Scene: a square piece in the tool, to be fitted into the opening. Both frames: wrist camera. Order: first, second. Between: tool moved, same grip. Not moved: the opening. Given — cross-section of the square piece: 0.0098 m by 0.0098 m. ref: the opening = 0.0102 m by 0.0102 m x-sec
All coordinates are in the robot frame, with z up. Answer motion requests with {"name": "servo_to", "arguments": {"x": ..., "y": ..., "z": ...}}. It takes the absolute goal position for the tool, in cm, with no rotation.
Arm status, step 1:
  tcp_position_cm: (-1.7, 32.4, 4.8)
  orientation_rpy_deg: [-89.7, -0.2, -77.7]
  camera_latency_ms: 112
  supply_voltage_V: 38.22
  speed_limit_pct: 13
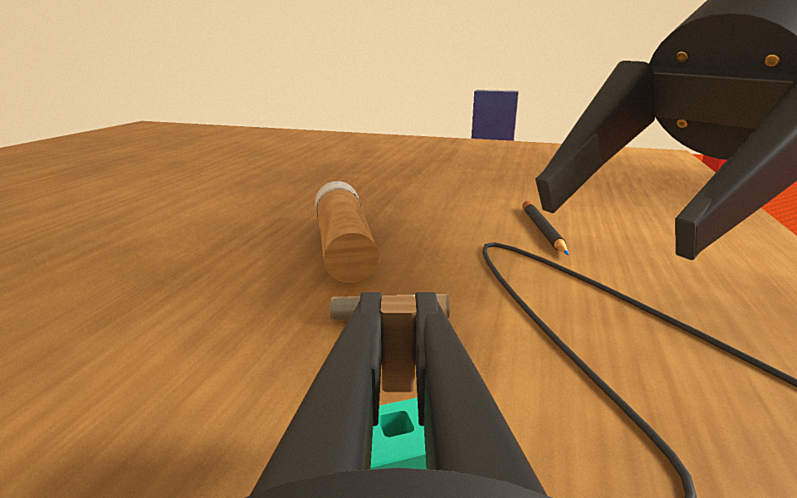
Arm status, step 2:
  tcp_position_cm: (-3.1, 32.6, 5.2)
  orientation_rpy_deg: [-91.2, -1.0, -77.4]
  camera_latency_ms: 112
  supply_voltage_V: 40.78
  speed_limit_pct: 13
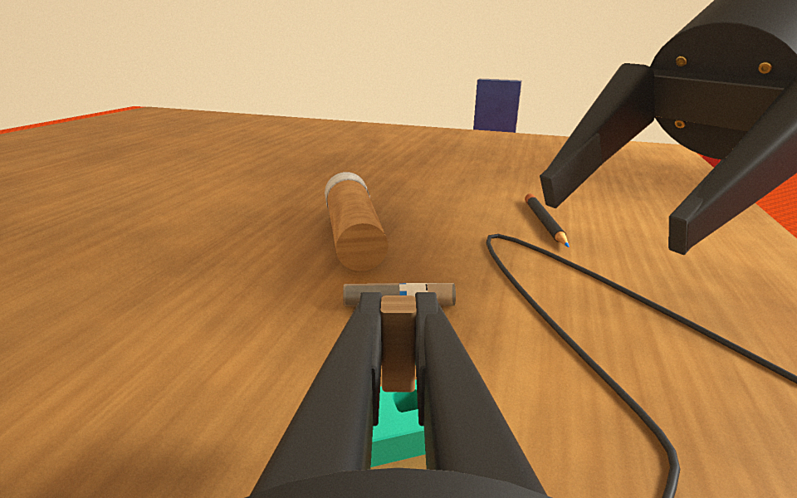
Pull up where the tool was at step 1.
(-1.7, 32.4, 4.8)
